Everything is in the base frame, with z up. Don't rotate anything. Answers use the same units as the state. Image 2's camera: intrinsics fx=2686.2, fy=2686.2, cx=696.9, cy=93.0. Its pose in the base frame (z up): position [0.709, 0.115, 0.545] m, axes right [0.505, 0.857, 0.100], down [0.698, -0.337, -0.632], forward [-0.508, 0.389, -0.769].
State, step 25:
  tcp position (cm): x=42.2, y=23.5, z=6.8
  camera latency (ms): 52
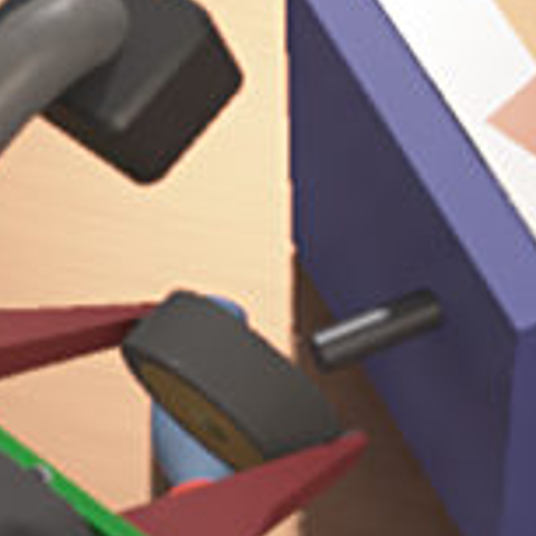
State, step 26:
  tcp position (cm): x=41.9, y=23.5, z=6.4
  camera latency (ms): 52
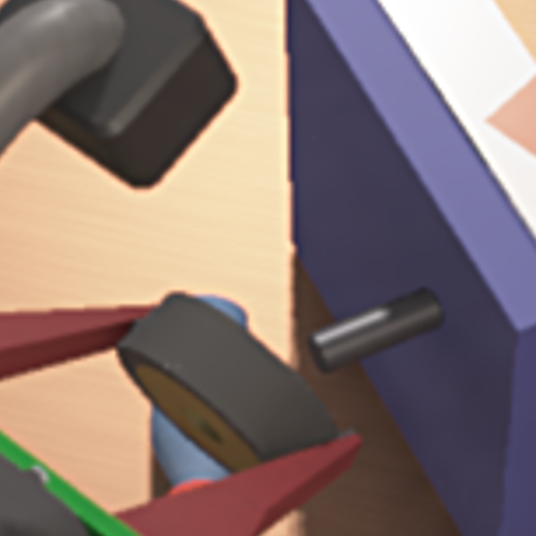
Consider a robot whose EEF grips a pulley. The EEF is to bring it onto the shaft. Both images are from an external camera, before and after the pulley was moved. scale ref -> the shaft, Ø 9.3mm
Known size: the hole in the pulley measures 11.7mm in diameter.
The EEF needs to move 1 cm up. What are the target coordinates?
x=41.9, y=23.5, z=7.4
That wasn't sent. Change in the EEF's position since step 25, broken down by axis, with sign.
x=-0.3, y=0.0, z=-0.4
